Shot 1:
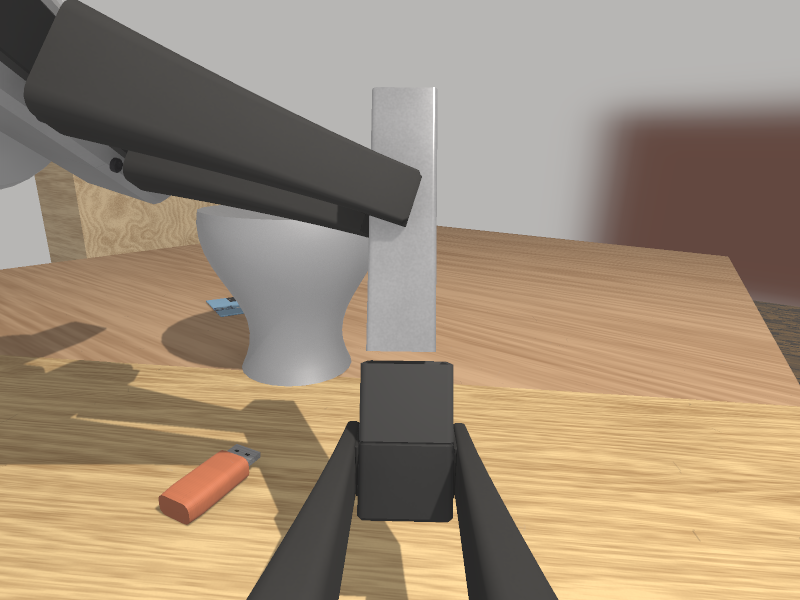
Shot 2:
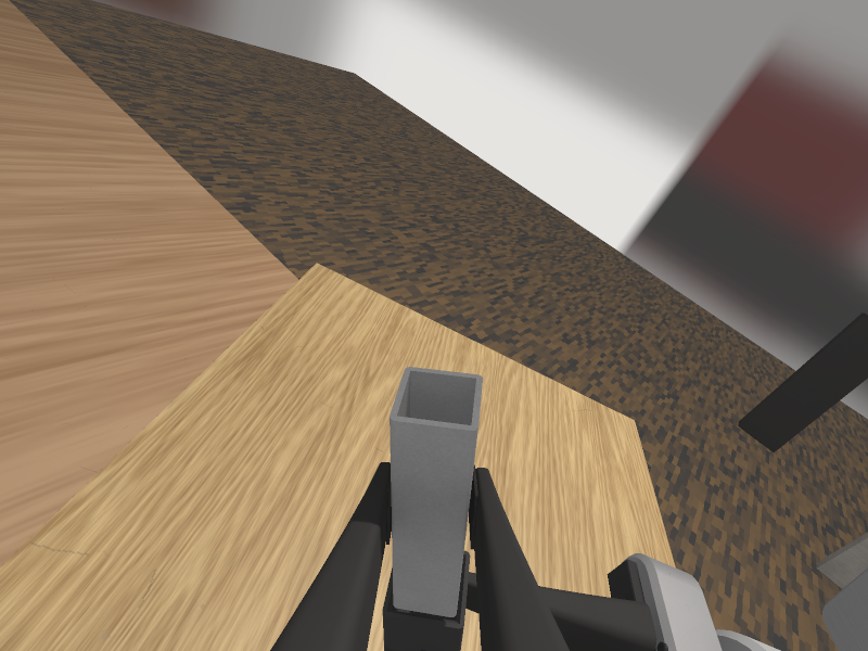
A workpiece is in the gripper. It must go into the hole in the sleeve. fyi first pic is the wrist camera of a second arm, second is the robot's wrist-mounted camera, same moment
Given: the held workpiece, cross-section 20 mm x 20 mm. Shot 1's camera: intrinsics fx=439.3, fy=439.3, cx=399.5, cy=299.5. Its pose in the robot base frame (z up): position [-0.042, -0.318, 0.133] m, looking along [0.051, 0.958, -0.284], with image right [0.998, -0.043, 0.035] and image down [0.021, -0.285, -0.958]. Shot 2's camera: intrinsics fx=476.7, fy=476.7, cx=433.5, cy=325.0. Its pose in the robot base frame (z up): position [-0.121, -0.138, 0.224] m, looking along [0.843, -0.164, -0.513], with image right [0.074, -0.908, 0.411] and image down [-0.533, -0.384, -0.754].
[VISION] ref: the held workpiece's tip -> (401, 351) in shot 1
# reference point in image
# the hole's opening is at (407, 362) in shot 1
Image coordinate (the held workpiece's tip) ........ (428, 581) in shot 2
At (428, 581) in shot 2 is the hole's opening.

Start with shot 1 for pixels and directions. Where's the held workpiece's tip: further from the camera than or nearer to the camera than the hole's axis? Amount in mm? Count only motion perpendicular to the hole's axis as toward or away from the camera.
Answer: 0.3 mm nearer

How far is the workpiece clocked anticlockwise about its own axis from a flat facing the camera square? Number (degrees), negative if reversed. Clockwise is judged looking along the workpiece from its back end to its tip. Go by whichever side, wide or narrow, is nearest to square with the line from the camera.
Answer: -1

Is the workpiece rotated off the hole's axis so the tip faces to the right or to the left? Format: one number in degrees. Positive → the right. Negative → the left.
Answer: 0

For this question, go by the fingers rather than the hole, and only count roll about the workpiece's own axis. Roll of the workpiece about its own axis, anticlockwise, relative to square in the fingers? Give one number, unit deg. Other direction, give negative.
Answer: -6
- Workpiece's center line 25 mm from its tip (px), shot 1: (402, 270)
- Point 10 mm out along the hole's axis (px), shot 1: (407, 329)
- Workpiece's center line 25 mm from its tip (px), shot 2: (431, 534)
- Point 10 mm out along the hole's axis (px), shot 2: (429, 564)
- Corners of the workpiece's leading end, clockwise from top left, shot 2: (404, 548), (462, 557), (456, 618), (392, 607)
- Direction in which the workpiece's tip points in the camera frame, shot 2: [-0.04, 0.84, 0.54]
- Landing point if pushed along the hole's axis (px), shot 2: (428, 587)
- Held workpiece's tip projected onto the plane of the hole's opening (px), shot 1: (401, 362)
